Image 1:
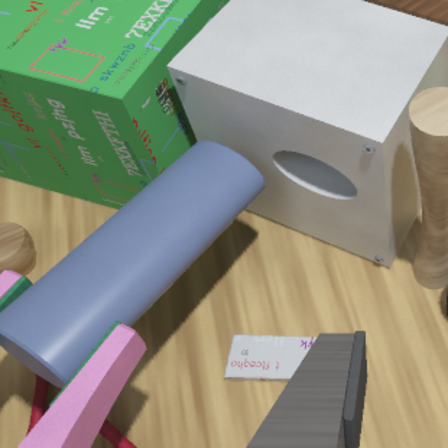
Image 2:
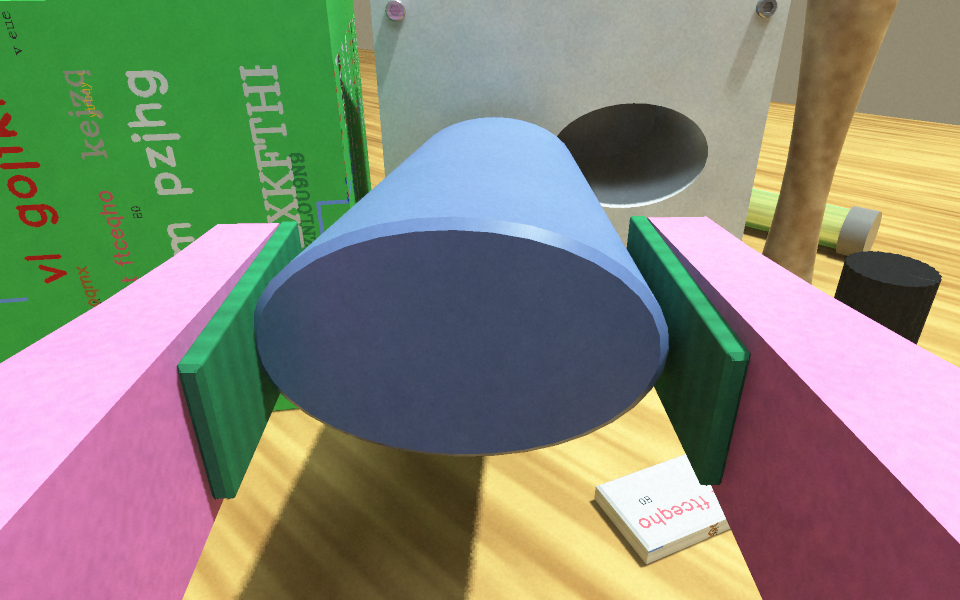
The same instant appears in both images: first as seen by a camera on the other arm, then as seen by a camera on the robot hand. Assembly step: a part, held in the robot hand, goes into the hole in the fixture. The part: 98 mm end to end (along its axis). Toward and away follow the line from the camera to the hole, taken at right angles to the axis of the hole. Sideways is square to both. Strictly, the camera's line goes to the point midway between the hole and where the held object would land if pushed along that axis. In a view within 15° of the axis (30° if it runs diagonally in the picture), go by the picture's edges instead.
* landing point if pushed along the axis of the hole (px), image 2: (492, 156)
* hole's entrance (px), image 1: (314, 175)
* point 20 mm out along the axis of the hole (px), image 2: (649, 182)
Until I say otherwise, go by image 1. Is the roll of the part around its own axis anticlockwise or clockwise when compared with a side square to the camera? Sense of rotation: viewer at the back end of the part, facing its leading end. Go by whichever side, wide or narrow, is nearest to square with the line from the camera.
anticlockwise
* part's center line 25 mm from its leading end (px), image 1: (188, 205)
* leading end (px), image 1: (231, 164)
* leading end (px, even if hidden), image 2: (494, 168)
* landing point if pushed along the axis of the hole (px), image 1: (244, 147)
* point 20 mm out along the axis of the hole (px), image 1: (289, 213)
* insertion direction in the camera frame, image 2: [-0.04, -0.47, 0.88]
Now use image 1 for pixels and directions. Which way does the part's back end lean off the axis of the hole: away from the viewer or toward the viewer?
toward
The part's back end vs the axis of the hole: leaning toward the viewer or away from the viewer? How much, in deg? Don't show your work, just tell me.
4° toward
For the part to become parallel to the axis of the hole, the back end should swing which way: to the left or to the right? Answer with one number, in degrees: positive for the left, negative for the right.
-8
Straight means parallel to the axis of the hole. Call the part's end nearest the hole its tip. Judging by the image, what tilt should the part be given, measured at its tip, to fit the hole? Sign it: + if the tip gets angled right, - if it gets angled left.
-8°
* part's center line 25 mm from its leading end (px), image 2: (489, 188)
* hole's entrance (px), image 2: (628, 157)
